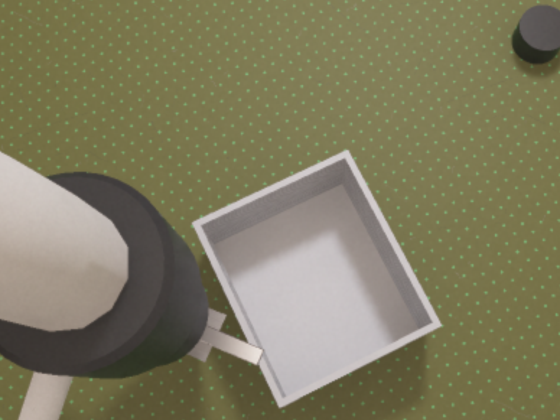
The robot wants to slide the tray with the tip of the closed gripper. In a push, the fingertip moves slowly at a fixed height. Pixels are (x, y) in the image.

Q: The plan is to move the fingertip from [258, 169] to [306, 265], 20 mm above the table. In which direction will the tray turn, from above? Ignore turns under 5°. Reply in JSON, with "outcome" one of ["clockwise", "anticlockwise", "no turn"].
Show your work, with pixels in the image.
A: In the image, it goes mostly down.
The center of mass is at [315, 282].
The push's line passes through the center of mass.
Pushing down, through the center of mass, slides it with almost no turn.
Answer: {"outcome": "no turn"}
